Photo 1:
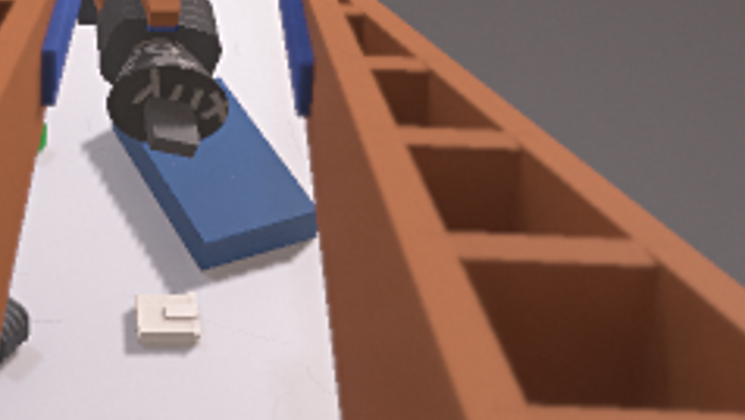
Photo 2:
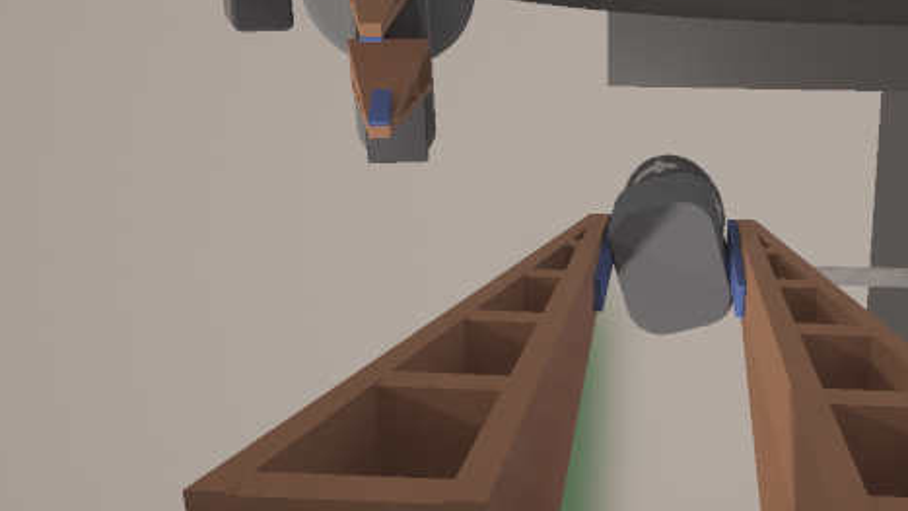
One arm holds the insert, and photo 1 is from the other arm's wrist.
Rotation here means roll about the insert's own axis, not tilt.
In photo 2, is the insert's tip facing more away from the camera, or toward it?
Away
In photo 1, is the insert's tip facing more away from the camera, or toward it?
Toward
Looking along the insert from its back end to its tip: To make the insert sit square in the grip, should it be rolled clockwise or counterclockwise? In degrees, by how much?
Clockwise, 16.8°
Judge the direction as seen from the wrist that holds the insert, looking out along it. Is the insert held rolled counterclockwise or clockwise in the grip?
Counterclockwise
